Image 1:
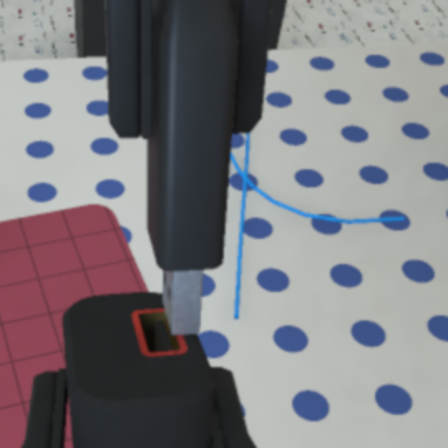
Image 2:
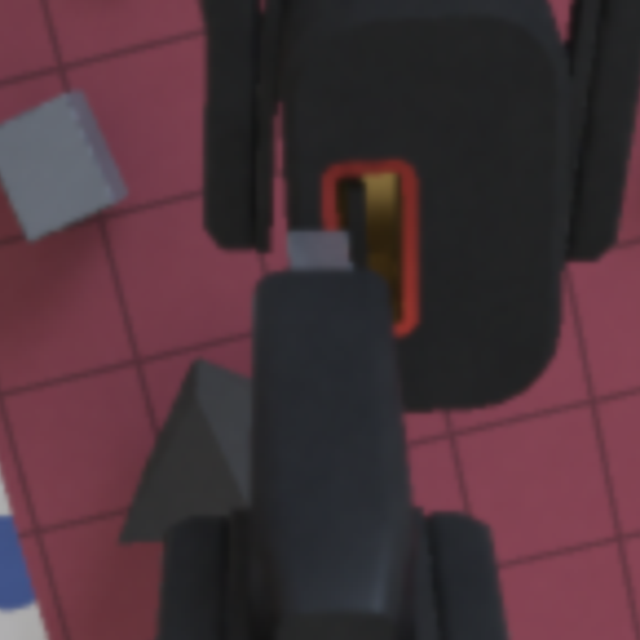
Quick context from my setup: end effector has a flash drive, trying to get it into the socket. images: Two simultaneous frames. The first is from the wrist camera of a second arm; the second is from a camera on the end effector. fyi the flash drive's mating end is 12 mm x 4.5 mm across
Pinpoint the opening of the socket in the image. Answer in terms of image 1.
(158, 331)
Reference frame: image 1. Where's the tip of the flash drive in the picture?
(180, 316)
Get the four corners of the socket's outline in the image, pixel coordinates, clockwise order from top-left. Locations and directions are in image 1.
(137, 313), (167, 311), (181, 350), (148, 353)
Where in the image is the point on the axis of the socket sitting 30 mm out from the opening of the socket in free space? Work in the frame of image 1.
(160, 132)
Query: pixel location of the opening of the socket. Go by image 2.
(370, 251)
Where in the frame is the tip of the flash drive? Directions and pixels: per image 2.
(317, 300)
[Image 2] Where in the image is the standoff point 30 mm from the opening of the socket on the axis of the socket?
(392, 471)
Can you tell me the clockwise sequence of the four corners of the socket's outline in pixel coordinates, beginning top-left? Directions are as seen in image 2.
(335, 176), (402, 172), (404, 323), (341, 326)
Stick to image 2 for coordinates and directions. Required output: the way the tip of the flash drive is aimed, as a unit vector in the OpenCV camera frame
[0.00, -0.60, 0.80]
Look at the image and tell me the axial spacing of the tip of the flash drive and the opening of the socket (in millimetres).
0
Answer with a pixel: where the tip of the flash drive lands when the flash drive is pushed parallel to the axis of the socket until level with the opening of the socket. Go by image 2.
(317, 299)
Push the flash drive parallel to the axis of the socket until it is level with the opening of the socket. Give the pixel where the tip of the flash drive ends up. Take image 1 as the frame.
(180, 317)
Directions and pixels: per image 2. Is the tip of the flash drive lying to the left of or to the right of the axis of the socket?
Left
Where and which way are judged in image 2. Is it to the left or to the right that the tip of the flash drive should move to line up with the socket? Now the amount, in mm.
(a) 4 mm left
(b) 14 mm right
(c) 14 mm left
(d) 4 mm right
d
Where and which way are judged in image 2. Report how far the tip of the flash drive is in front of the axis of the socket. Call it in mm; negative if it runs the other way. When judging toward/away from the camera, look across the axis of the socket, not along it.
-4
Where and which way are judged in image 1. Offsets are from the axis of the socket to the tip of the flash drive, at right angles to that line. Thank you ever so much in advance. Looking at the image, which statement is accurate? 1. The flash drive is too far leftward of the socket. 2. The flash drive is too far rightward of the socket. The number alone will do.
2
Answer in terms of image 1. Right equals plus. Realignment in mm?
-3 mm
